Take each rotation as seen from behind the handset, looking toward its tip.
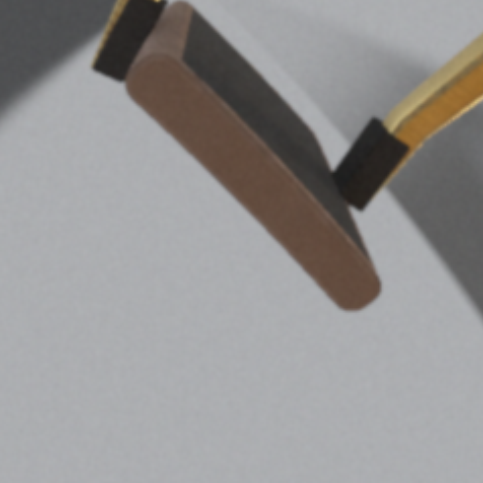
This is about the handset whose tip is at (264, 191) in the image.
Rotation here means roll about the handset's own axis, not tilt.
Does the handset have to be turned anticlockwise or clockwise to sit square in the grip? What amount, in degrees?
Clockwise, 18°
